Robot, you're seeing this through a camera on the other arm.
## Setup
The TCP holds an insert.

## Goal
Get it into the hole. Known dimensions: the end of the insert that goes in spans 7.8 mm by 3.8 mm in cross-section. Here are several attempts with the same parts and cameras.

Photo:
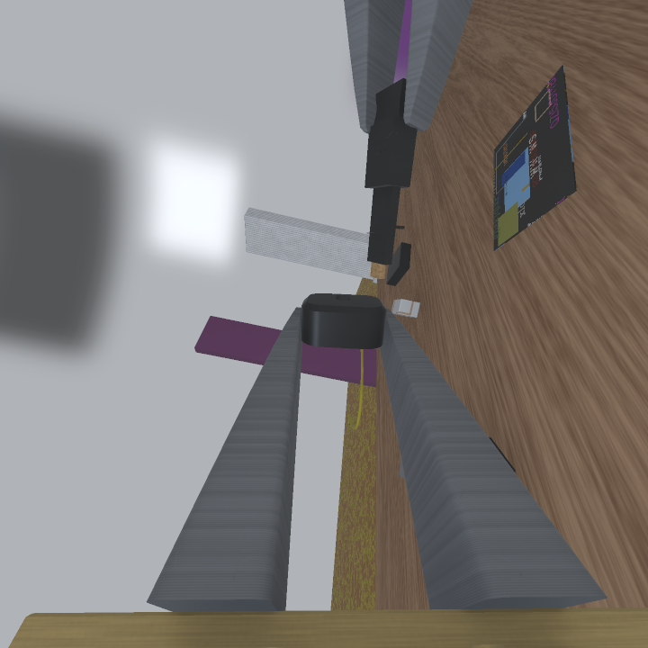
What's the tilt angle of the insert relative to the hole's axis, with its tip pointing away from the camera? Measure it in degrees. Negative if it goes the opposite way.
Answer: 1.1

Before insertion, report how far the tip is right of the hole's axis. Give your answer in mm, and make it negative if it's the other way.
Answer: 13.9
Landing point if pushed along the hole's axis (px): [375, 292]
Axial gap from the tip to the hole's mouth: 7.1 mm

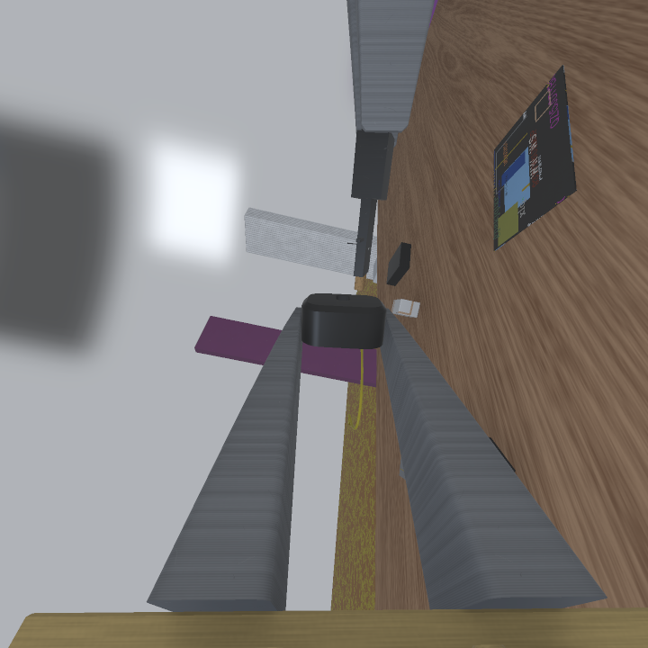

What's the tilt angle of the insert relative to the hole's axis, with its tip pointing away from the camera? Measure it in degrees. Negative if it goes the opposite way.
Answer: 3.6

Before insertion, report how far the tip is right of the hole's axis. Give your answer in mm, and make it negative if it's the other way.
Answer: 6.8
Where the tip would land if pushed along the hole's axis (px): [359, 293]
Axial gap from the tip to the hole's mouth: 2.3 mm

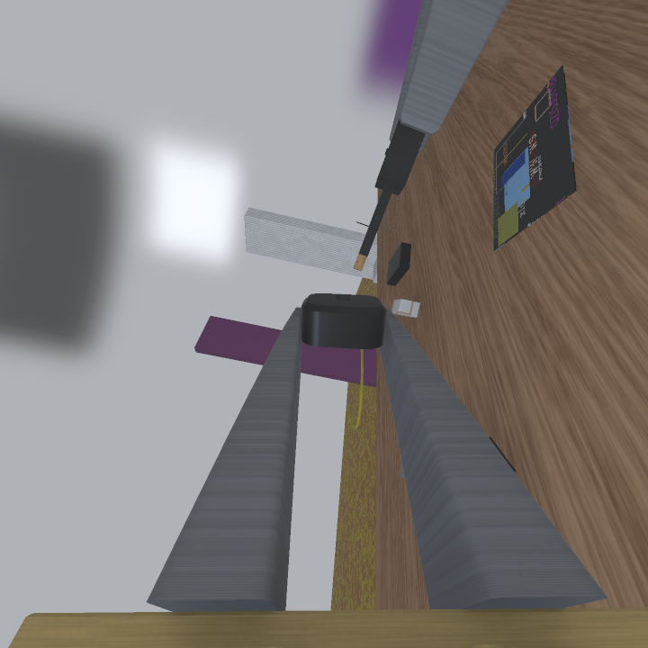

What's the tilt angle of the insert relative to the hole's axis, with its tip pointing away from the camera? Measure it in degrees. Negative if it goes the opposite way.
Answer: -9.0

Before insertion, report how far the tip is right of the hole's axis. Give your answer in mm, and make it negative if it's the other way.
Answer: 5.2
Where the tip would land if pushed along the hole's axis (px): [355, 292]
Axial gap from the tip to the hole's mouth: 10.1 mm

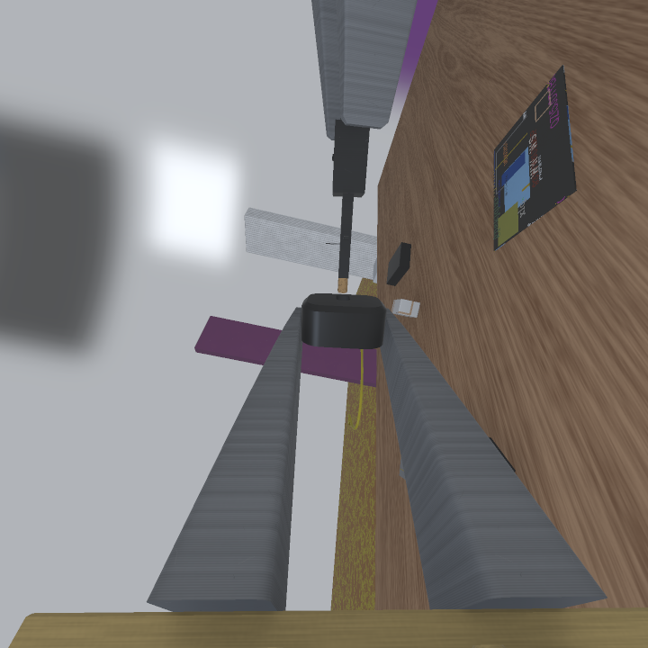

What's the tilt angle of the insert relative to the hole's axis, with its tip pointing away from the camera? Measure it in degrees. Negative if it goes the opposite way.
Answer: 0.1

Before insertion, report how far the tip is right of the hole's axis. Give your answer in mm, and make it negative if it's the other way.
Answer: -0.4
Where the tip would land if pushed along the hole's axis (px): [341, 297]
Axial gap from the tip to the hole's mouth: 2.7 mm

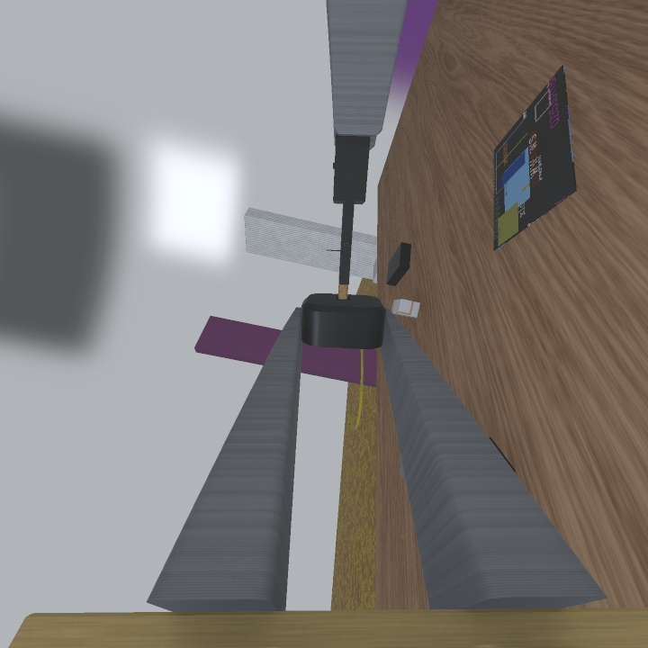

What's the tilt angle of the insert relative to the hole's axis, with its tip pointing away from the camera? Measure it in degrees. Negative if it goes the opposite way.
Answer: 0.1

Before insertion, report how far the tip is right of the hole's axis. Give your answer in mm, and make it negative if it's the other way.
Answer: -0.1
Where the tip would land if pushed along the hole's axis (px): [342, 297]
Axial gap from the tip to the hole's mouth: 0.2 mm

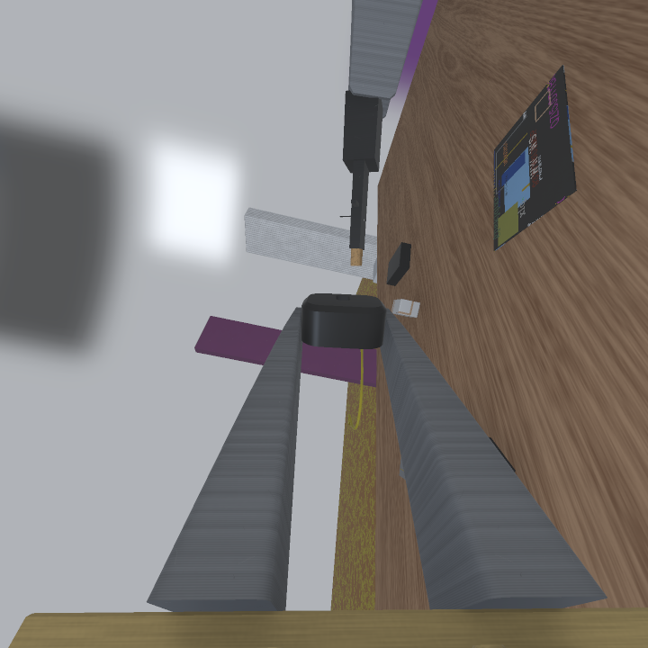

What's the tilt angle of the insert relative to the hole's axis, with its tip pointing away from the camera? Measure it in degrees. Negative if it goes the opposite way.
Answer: -7.2

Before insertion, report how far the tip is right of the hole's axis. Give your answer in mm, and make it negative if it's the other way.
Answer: 4.5
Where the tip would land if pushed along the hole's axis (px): [353, 298]
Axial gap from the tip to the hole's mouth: 13.2 mm

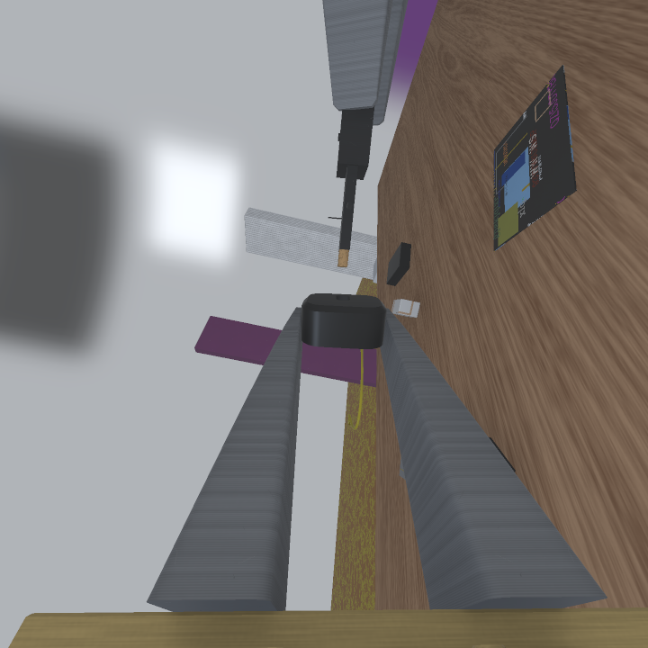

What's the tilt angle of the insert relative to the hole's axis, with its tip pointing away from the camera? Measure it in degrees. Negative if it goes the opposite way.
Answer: -10.7

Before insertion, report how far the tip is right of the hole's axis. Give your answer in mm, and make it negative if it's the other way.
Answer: -1.0
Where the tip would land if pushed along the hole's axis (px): [340, 296]
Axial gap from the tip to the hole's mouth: 12.3 mm

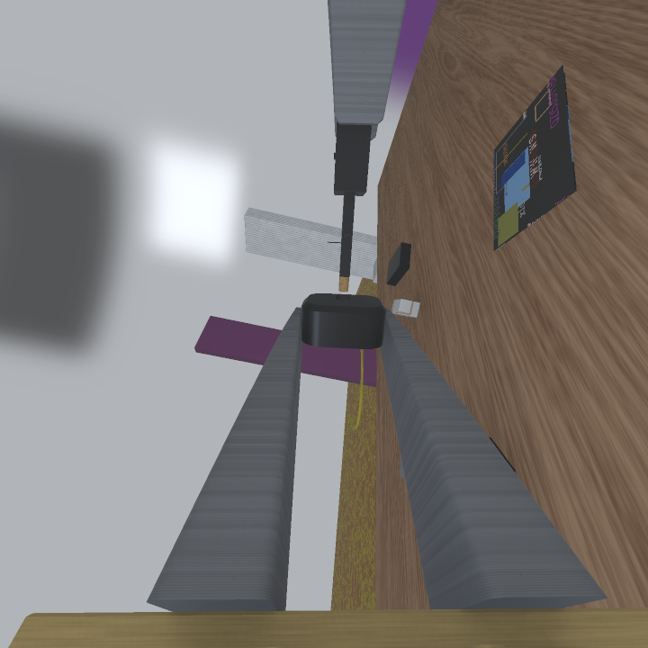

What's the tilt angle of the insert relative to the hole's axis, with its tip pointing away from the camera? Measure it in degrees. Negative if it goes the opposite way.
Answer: 0.0

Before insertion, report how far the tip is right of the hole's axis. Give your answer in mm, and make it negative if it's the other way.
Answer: 0.0
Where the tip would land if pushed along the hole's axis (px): [342, 297]
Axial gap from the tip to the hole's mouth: 3.2 mm
